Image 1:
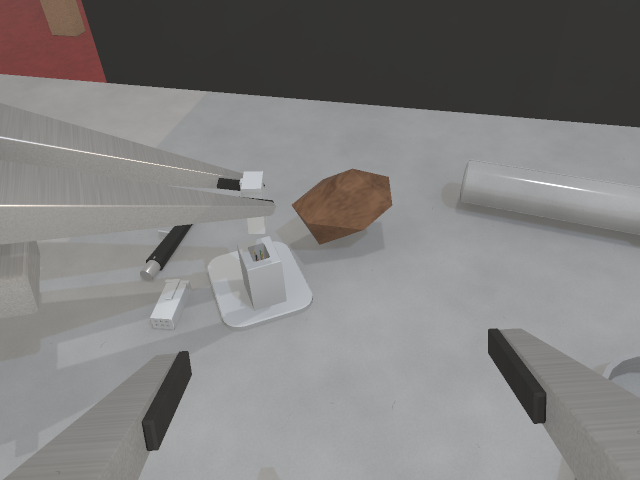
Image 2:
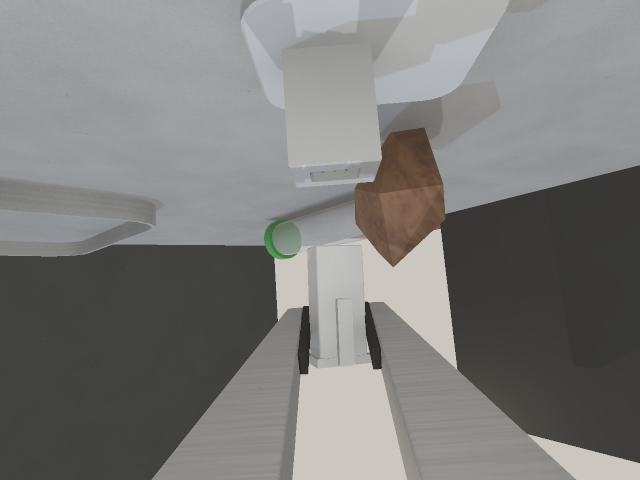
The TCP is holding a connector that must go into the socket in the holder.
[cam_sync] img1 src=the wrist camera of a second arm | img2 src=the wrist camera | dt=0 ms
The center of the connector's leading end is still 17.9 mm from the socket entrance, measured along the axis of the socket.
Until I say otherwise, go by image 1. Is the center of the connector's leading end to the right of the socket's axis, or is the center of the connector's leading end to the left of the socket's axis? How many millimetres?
right, 1.6 mm
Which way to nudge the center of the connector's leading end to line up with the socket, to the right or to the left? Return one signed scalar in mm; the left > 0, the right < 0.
+1.6
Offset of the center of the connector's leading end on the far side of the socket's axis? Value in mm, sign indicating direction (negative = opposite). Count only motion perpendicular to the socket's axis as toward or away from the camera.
-1.4
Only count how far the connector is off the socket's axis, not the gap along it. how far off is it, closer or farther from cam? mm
closer, 1.4 mm
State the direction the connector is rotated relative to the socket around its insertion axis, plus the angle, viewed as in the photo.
clockwise, 20°
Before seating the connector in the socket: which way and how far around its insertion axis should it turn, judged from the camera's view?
counterclockwise 20°
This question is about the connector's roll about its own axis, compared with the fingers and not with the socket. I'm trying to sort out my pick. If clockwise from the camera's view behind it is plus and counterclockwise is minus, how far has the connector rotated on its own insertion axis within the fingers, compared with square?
20°
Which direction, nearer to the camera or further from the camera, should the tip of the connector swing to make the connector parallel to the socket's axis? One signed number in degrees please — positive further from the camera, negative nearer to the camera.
-2
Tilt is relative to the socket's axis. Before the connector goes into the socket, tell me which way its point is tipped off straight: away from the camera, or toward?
Away
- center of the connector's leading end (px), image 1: (257, 226)
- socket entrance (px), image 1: (258, 252)
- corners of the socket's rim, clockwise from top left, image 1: (247, 247), (263, 242), (270, 257), (253, 262)
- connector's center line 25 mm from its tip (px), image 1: (252, 185)
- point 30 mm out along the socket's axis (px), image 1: (251, 205)
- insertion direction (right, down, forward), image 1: [0.05, 0.76, 0.65]
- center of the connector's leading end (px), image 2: (334, 246)
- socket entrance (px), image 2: (335, 175)
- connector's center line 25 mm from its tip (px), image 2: (338, 349)
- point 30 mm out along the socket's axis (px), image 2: (344, 295)
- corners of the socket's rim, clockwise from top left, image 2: (309, 172), (361, 167), (358, 178), (311, 182)
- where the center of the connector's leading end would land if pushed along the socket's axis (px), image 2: (328, 177)
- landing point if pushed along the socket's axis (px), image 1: (262, 253)
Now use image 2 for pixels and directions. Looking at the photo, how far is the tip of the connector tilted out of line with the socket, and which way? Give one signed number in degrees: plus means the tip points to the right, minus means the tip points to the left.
2°
